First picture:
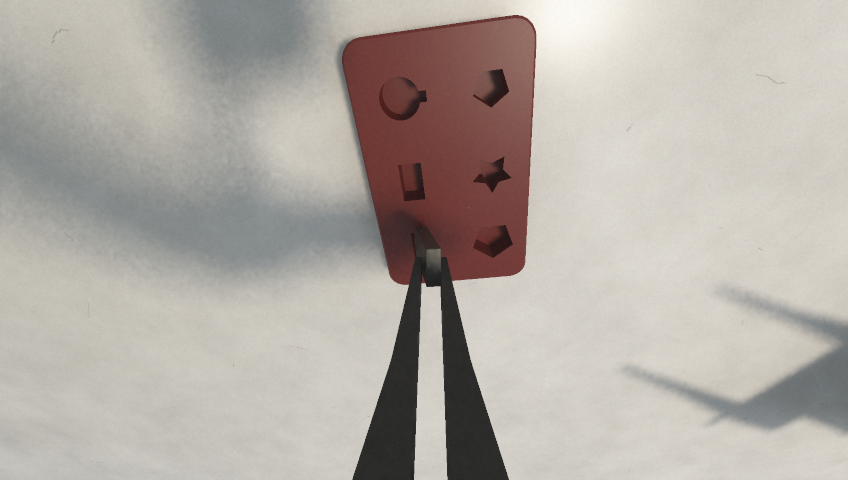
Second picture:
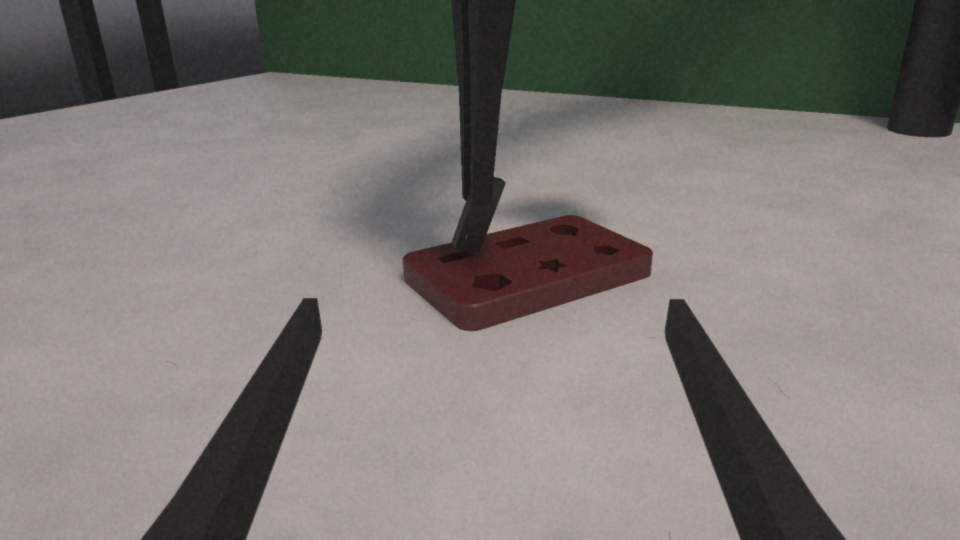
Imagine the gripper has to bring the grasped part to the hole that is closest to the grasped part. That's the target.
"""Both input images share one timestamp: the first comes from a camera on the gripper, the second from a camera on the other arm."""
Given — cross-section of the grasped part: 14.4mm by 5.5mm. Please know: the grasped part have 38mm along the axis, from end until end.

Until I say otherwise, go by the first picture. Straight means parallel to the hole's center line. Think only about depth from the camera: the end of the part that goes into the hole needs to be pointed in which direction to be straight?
Toward the camera

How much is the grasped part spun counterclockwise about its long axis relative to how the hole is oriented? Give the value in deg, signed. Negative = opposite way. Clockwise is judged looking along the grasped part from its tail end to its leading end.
-6

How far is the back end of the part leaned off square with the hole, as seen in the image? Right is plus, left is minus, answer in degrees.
7°

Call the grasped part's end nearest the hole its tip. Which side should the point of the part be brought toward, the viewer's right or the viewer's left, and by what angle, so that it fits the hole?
The viewer's right, 7°

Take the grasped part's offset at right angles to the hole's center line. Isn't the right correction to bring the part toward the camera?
No

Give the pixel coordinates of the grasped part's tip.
(421, 241)

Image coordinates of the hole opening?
(421, 247)

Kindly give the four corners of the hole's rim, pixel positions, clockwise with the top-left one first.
(410, 233), (428, 231), (432, 261), (415, 262)

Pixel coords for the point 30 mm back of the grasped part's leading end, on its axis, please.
(430, 261)

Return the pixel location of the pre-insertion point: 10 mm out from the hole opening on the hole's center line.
(421, 259)

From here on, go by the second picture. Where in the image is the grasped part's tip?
(465, 247)

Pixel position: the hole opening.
(455, 256)

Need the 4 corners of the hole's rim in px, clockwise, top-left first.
(436, 257), (466, 250), (474, 255), (443, 263)

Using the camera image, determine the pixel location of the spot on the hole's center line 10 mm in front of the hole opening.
(454, 238)

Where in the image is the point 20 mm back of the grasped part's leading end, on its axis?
(478, 212)

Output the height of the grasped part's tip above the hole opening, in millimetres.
3.7 mm

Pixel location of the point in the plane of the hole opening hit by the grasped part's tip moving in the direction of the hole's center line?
(465, 254)

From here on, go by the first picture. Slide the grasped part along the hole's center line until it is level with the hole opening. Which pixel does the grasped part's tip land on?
(421, 237)
